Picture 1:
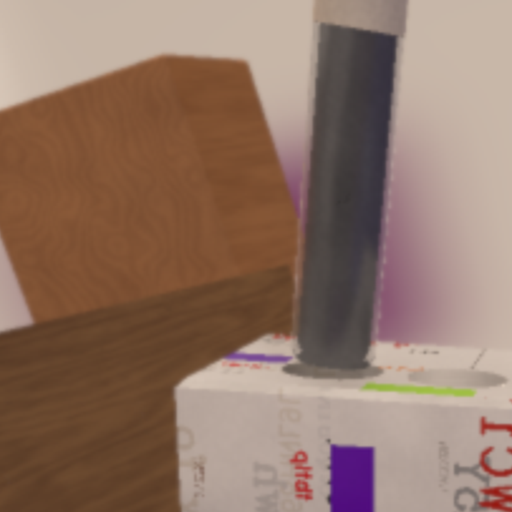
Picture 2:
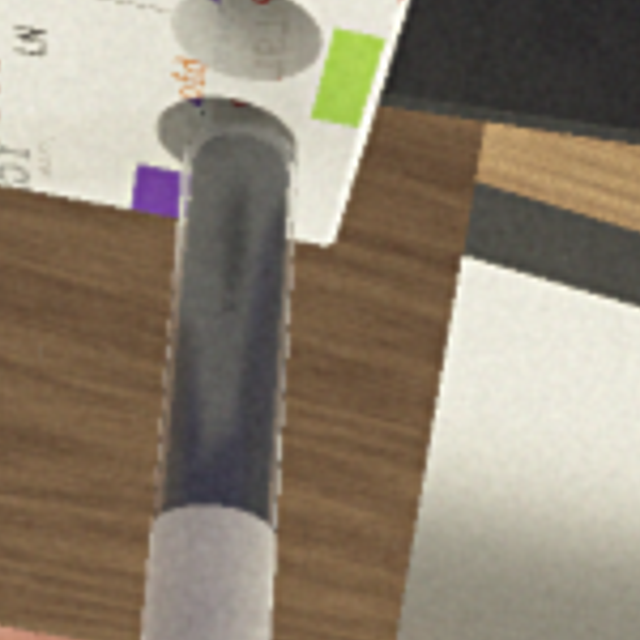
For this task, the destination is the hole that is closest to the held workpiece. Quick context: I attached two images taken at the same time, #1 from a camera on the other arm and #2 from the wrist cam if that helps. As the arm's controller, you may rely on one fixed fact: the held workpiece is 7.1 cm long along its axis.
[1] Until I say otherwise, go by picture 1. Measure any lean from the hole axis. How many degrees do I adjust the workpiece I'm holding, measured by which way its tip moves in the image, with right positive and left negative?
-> 5°
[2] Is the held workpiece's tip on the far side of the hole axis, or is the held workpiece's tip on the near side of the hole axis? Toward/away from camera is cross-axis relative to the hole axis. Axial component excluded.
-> Near side
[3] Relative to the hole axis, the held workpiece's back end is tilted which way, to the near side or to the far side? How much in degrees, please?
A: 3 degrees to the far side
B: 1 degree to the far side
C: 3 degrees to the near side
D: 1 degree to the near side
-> C
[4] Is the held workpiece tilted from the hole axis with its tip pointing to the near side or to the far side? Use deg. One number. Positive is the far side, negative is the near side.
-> 3
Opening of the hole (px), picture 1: (333, 369)
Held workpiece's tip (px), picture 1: (332, 360)
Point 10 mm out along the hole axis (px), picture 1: (332, 282)
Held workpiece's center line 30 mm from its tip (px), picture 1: (354, 86)
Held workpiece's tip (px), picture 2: (242, 154)
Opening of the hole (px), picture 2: (226, 139)
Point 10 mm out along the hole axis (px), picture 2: (214, 245)
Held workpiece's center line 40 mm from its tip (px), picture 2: (210, 585)
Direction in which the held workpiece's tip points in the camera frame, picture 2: [0.01, -0.93, 0.36]
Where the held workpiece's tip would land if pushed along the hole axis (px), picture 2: (243, 140)
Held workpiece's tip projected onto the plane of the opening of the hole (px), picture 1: (332, 372)
